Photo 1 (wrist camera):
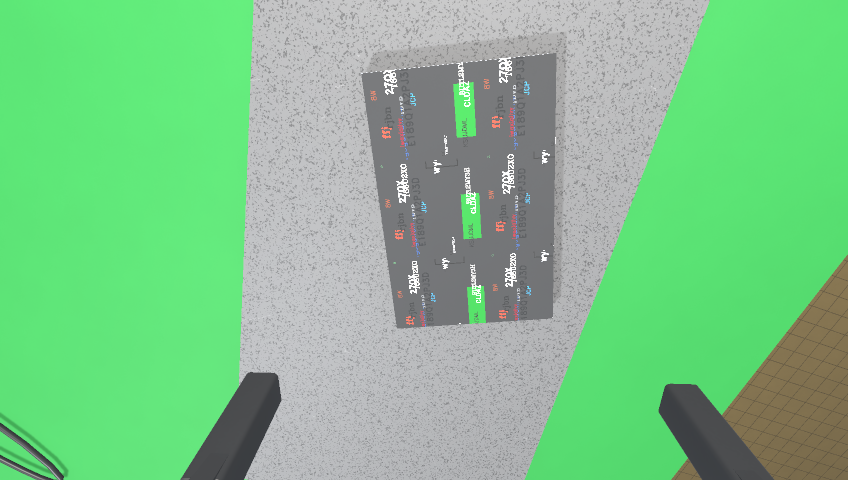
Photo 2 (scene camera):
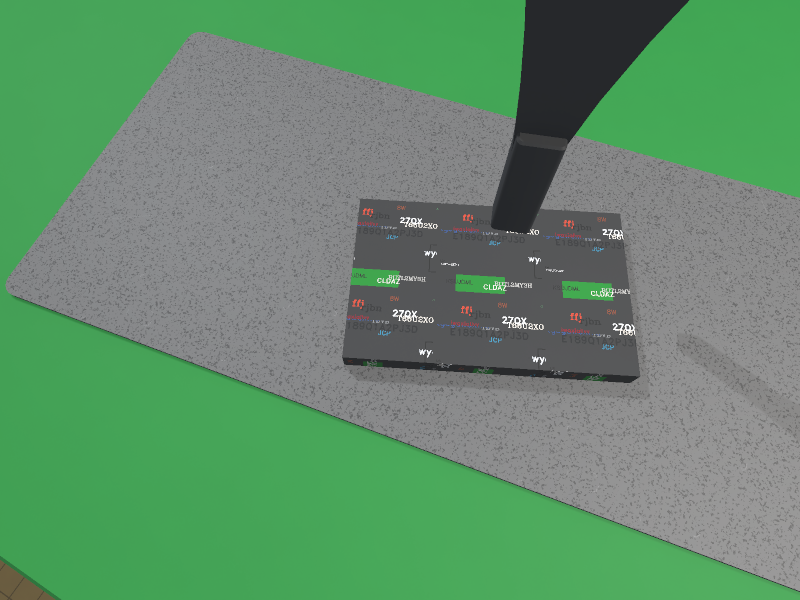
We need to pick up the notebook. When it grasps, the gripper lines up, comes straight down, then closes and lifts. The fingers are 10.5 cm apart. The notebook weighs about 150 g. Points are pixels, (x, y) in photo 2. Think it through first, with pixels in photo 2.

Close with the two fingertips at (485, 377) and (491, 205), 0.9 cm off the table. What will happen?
Way in: clear.
The fingers overlap it by 0.4 cm from their tips.
Width at the pads: 9.6 cm
Once gripped, the pads press on it head-on.
Weight: about 150 g
Center of mass: (487, 286), 0.2 cm horizontally from the middle of where it's gripped
The pads can hold that.
Answer: It's held firmly, and lifts cleanly.
